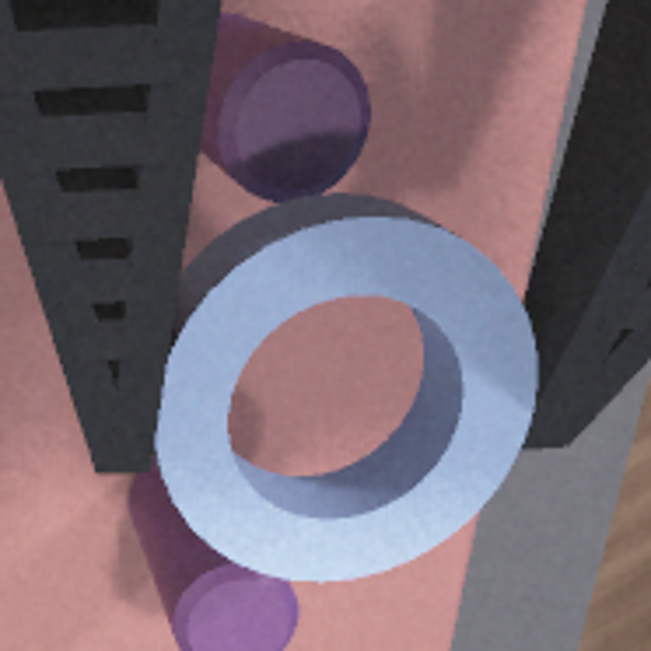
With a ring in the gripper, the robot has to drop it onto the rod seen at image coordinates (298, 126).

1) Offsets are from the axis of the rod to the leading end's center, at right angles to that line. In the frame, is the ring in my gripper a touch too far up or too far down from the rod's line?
down
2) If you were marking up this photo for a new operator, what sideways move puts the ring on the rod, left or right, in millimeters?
Left, 2.3 mm
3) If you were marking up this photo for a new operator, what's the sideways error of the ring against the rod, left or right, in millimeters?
Right, 2.3 mm
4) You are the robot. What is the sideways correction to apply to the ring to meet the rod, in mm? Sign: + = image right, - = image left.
-2.3 mm
